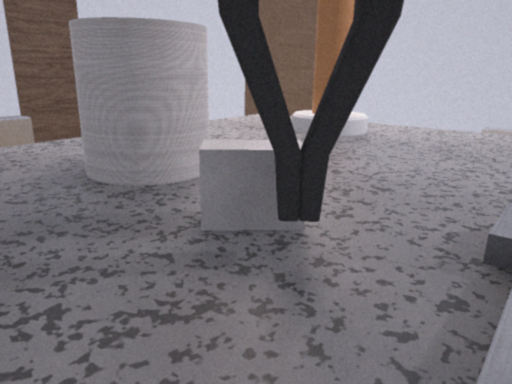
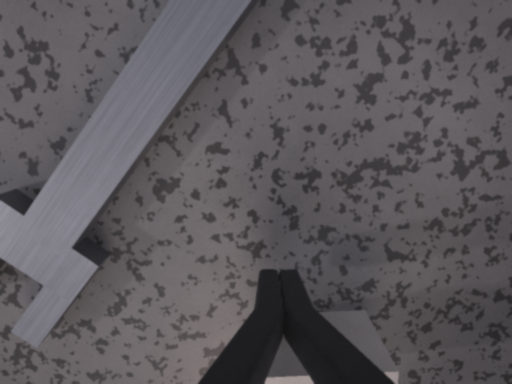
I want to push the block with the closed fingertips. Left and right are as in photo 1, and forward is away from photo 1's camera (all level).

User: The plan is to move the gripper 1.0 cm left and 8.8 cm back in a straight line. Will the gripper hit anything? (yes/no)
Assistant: no
